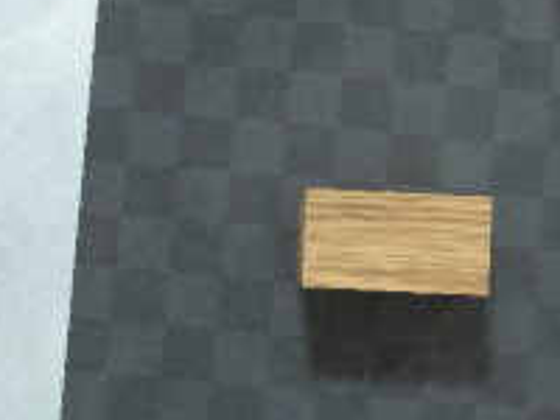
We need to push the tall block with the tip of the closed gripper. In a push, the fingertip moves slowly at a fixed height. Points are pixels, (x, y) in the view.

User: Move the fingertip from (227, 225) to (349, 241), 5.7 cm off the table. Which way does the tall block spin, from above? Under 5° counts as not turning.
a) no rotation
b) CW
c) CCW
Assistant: a
